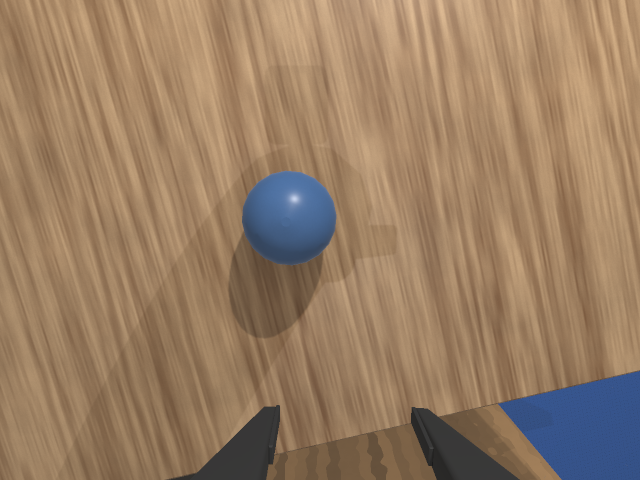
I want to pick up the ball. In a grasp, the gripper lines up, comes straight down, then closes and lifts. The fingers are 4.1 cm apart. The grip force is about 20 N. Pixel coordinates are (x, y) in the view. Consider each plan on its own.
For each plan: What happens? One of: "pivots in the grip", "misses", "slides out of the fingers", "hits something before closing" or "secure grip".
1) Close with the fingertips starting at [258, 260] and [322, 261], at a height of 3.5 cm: slides out of the fingers
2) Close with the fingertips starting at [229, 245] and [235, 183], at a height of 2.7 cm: misses
